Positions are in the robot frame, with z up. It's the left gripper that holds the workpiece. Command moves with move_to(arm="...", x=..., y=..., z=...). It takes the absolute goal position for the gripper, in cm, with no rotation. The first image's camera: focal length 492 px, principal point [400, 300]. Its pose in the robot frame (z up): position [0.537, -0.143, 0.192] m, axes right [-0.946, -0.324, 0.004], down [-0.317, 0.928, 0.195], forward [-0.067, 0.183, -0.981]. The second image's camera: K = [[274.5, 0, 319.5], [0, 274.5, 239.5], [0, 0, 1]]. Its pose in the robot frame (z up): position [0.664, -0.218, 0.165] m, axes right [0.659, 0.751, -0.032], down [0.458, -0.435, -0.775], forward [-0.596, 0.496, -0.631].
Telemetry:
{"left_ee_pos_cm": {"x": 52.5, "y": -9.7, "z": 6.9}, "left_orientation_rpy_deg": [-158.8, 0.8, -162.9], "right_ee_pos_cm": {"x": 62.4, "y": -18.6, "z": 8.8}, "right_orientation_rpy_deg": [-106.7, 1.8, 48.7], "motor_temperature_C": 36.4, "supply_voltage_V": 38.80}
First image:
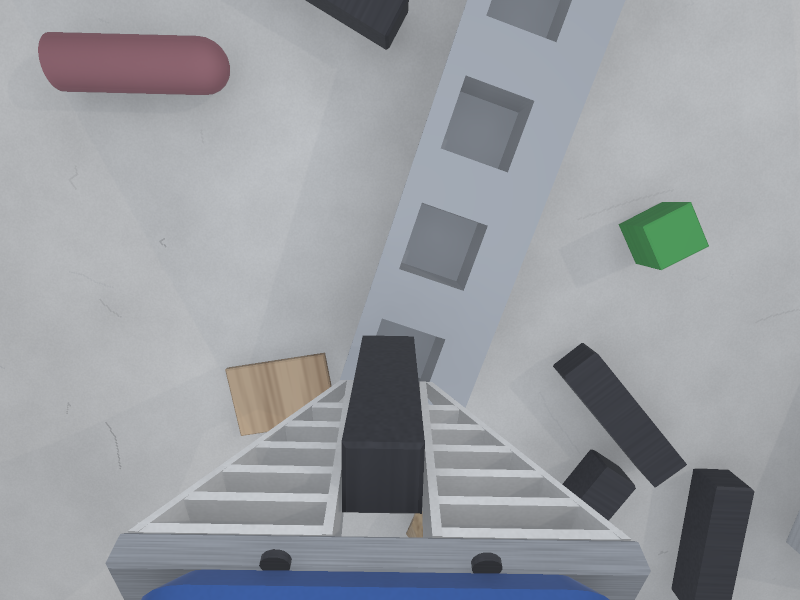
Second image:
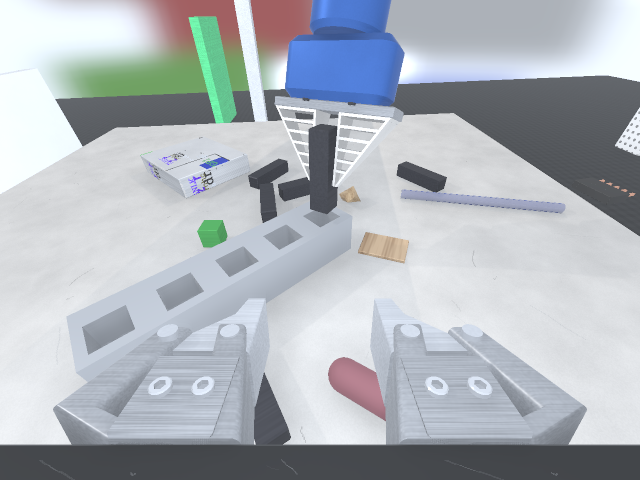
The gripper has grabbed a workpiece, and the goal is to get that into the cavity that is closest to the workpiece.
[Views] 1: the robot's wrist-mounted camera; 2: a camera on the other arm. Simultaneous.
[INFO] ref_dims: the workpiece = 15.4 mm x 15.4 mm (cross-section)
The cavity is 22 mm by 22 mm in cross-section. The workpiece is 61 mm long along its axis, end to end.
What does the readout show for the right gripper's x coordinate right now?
62.4
